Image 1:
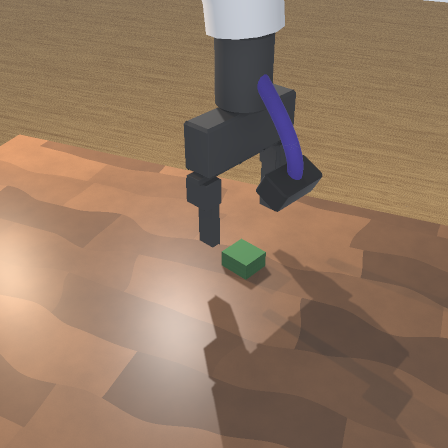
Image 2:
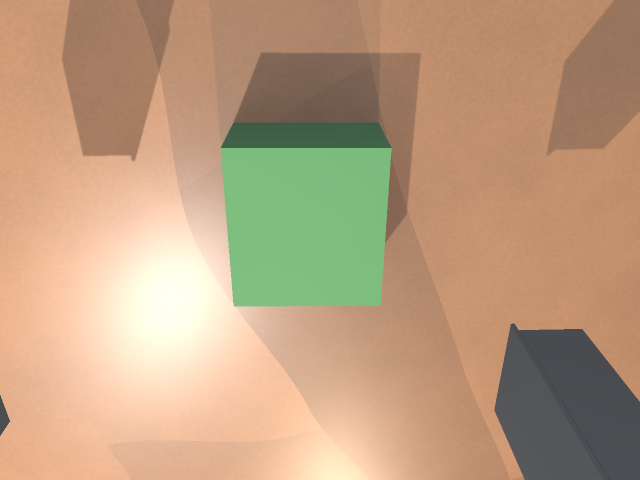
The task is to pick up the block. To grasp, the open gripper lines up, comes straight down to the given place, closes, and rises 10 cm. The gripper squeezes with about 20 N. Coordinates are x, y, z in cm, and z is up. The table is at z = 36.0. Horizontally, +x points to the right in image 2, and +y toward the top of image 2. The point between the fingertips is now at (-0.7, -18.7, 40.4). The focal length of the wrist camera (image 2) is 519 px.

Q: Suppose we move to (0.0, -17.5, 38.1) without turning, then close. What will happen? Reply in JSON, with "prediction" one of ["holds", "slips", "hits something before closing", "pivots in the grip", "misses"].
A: {"prediction": "misses"}

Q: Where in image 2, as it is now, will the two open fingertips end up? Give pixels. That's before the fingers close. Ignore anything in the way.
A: (76, 244) and (504, 237)
